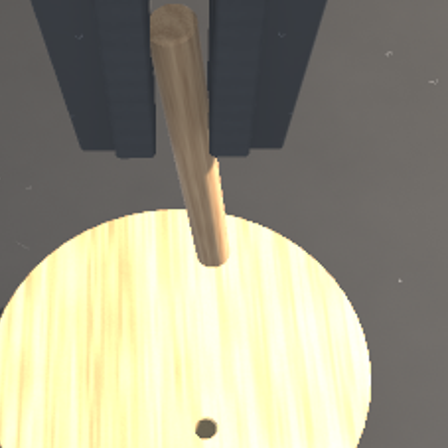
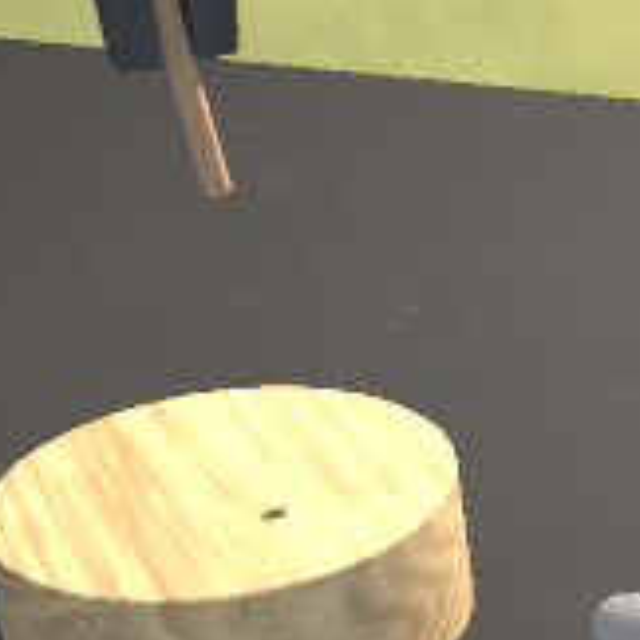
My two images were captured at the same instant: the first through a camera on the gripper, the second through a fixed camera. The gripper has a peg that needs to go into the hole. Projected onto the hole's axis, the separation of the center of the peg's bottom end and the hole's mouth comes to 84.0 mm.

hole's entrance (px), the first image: (205, 428)
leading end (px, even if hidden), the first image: (213, 253)
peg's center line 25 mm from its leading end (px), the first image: (197, 165)
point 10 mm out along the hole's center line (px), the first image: (205, 414)
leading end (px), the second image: (218, 192)
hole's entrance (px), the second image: (271, 513)
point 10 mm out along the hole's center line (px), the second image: (265, 477)
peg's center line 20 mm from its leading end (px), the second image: (195, 114)
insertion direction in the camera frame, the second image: [0.02, 0.88, 0.48]
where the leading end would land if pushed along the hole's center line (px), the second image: (271, 513)
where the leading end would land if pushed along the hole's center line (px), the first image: (205, 428)
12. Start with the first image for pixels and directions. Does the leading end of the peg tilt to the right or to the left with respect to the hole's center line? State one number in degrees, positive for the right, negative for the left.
+7
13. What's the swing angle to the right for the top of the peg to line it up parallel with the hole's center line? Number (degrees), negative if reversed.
+7
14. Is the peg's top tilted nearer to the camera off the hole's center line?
yes
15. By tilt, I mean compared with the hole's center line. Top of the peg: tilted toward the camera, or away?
Toward
